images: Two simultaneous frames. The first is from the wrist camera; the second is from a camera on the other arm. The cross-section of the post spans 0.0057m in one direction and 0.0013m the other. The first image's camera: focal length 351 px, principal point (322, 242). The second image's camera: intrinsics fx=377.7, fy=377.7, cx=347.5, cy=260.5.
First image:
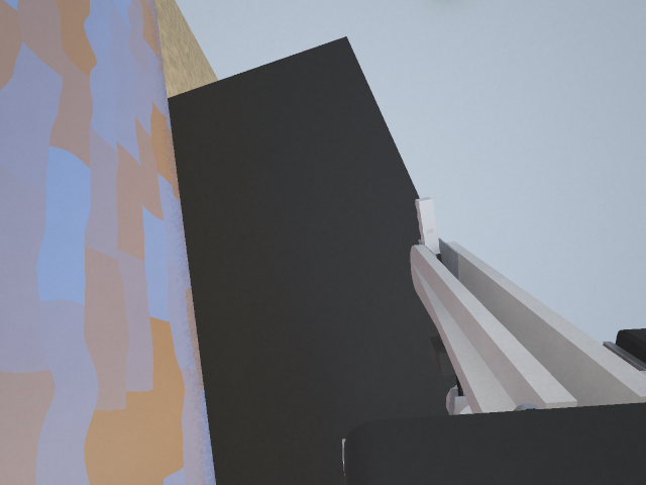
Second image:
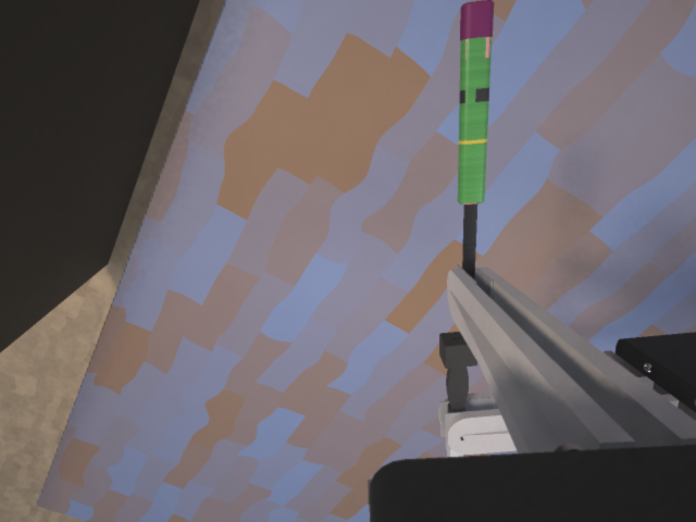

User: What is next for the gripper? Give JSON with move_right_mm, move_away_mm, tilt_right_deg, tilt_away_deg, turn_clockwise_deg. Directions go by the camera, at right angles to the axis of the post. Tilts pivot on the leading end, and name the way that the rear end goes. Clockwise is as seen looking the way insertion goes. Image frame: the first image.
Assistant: {"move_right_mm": 4.8, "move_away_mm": -1.4, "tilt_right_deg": 1, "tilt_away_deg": 0, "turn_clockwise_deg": 0}
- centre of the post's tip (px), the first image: (458, 378)
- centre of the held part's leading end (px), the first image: (447, 364)
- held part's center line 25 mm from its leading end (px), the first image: (441, 323)
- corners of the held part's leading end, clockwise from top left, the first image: (432, 358), (454, 354), (464, 372), (440, 376)
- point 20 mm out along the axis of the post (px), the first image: (454, 345)
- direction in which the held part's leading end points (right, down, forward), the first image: [0.21, 0.95, 0.23]
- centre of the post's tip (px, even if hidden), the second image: (466, 329)
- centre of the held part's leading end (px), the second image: (458, 338)
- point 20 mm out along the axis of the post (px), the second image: (465, 363)
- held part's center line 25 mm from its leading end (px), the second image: (457, 377)
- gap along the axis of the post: 7.6 mm
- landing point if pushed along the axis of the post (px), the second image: (459, 325)
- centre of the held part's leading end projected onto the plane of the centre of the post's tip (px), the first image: (449, 376)
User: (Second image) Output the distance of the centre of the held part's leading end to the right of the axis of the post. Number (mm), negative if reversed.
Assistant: -3.7
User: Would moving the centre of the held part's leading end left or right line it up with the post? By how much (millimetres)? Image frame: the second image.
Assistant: 3.7 mm right
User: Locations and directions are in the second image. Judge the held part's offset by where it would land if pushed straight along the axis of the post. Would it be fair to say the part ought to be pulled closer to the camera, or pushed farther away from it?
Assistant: pulled
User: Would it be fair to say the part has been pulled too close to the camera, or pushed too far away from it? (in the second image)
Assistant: pushed
